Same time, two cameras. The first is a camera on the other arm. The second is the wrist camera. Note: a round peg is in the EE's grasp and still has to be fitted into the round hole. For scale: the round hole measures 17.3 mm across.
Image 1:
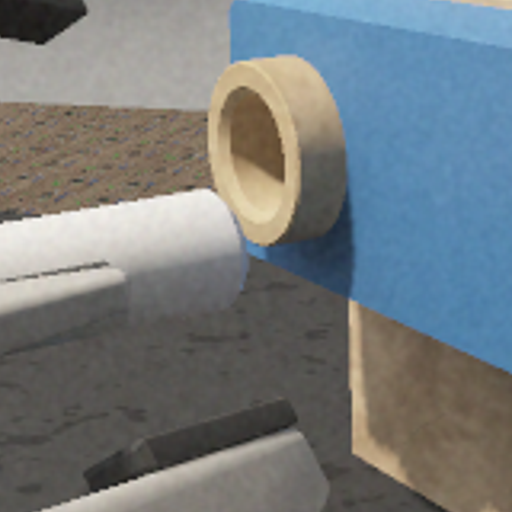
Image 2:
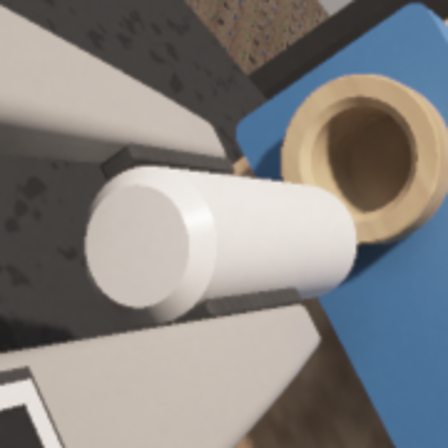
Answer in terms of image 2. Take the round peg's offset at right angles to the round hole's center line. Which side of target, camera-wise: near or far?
Far.
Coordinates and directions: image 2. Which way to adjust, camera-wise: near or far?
Near.
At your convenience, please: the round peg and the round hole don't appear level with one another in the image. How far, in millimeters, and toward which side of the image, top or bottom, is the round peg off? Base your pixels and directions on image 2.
Toward the bottom, 13.4 mm
